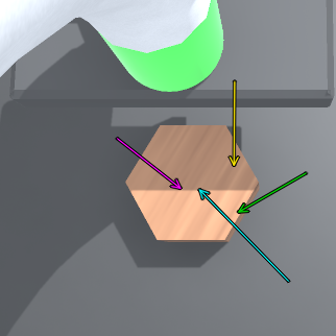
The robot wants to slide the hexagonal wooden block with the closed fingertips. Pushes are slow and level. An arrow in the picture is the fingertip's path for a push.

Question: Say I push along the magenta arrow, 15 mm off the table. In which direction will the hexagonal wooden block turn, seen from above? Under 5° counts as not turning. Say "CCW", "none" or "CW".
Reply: CCW
